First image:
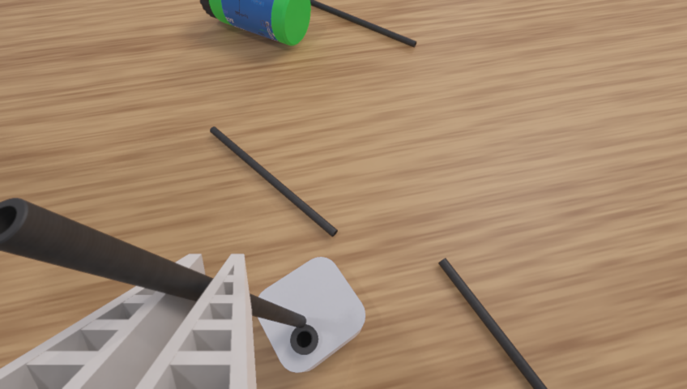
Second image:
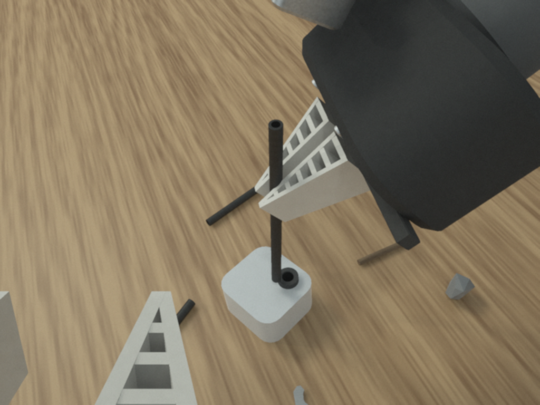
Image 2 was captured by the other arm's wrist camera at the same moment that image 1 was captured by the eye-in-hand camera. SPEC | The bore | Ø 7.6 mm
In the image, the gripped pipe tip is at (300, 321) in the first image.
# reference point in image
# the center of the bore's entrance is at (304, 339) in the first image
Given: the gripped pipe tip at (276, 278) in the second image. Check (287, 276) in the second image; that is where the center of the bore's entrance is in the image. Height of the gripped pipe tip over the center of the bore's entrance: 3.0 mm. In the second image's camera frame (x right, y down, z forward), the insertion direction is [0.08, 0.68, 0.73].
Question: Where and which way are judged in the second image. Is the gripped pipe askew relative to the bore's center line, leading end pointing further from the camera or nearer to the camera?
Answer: further
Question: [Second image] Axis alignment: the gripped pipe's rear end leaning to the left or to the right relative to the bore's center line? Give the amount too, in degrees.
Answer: right, 3°
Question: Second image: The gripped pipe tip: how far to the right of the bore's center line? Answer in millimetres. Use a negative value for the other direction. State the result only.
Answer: -7
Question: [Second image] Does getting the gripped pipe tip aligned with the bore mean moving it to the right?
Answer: yes
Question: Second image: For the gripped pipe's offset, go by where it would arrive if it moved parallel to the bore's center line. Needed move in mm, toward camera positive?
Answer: -3 mm
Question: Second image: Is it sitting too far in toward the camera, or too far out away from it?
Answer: Too far in toward the camera
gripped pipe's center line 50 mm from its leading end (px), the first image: (264, 309)
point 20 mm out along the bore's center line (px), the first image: (298, 335)
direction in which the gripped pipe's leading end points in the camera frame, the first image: [0.13, 0.45, 0.89]
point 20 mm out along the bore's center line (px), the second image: (286, 257)
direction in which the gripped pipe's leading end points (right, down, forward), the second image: [0.01, 0.59, 0.81]
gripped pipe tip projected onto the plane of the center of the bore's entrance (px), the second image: (276, 281)
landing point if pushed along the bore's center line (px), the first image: (301, 322)
